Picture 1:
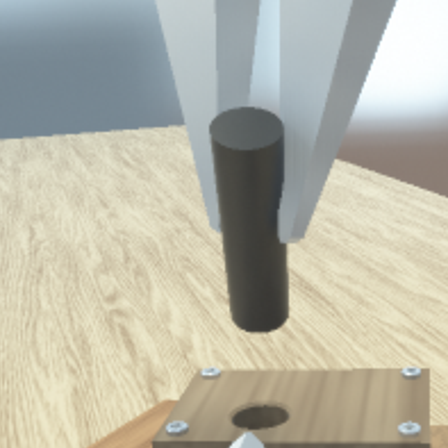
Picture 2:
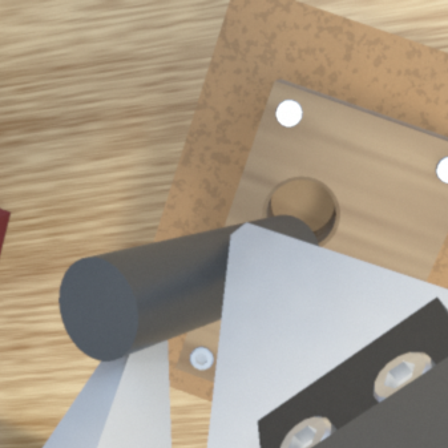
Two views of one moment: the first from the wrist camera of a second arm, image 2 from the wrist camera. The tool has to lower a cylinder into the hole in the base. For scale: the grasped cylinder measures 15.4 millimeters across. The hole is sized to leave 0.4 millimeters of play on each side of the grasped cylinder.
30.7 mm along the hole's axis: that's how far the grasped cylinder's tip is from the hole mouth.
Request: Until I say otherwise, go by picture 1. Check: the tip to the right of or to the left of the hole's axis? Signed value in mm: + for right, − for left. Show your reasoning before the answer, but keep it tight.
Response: Tip at [259, 312], hole at [260, 414]
Gap along the axis ≈ 30.7 mm
Pushed straight in, it lands at [269, 416]
Its miss has a component of 8.8 px right
Scale that way ≈ 3.6 px/mm
Offset = 8.8 / 3.6 = 2.4 mm
So: 2.4
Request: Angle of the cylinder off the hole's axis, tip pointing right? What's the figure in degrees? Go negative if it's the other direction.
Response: -1
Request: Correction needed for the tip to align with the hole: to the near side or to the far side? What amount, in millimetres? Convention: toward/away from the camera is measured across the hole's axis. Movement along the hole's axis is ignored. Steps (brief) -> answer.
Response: Tip at [259, 312], hole at [260, 414]
Gap along the axis ≈ 30.7 mm
Pushed straight in, it lands at [269, 416]
Its miss has a component of 3.1 px to the near side
Scale that way ≈ 1.56 px/mm
Offset = 3.1 / 1.56 = 2.0 mm
So: 2.0 mm to the far side
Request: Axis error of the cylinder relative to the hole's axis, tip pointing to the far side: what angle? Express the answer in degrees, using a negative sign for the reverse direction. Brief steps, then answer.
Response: If it were straight, the cylinder would be seen about 72° from end-on
It's seen about 44° from end-on
Its tail end leans 72 - 44 = 28° to the near side, so its tip points to the far side
So: 28
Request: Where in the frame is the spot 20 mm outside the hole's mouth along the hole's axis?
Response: [254, 348]
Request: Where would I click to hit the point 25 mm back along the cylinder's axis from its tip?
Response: [254, 237]
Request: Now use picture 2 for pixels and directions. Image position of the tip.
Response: [285, 253]
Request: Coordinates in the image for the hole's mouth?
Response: [300, 215]
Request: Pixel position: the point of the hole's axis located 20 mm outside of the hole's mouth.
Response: [298, 232]
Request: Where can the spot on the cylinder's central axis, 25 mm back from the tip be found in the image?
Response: [213, 275]
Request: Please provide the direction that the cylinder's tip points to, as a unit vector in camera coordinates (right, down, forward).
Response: [0.58, -0.21, 0.78]
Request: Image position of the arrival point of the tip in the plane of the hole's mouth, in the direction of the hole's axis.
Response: [291, 224]
